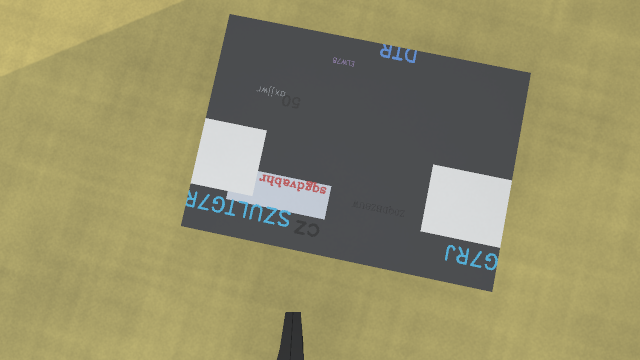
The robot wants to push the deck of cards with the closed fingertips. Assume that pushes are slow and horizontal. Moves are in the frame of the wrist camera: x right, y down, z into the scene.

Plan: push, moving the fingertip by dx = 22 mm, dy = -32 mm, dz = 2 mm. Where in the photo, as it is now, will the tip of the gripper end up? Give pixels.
[371, 211]

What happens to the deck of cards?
It slides, and turns counterclockwise by about 15° (seen from above).
